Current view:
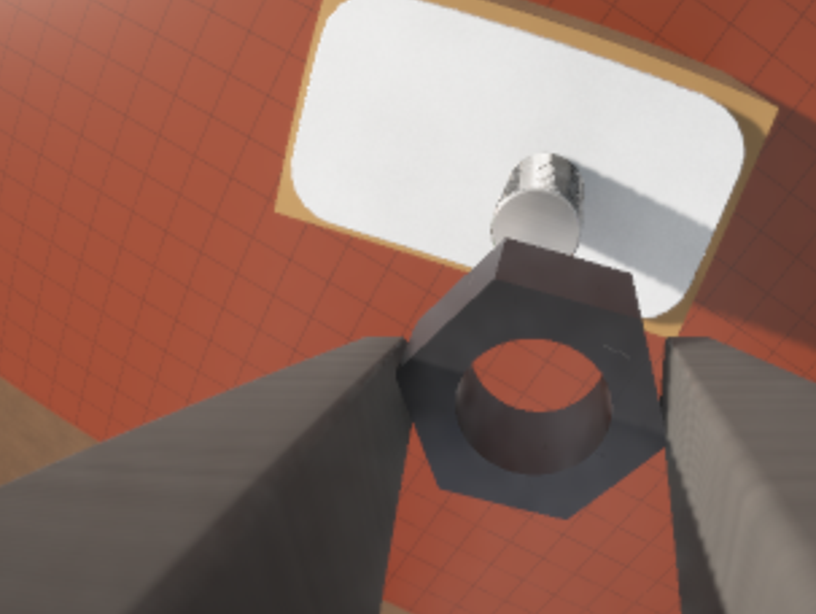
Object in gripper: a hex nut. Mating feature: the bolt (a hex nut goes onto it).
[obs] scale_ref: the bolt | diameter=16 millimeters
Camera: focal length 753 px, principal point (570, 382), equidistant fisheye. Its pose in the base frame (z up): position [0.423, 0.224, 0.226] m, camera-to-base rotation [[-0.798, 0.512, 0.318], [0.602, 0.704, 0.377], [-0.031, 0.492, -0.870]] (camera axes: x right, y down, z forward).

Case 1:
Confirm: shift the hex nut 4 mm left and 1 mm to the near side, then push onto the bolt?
Yes. It's already straight, so go ahead.
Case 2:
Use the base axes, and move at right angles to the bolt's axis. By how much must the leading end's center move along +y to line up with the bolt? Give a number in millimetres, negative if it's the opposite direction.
-3
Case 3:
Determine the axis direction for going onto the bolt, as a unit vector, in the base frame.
[0.00, 0.00, -1.00]
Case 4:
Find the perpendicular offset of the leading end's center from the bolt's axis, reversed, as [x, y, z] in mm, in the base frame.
[1.9, -3.1, 0.0]
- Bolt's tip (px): (535, 232)
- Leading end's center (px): (538, 352)
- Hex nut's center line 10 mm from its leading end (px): (534, 393)
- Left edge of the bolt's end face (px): (493, 224)
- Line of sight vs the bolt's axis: 19 degrees
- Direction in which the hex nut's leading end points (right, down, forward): [0.00, -0.47, 0.88]
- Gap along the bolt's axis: 41 mm
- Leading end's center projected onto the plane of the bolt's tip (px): (555, 240)
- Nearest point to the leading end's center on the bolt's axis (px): (509, 341)
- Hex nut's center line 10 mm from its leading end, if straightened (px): (531, 395)
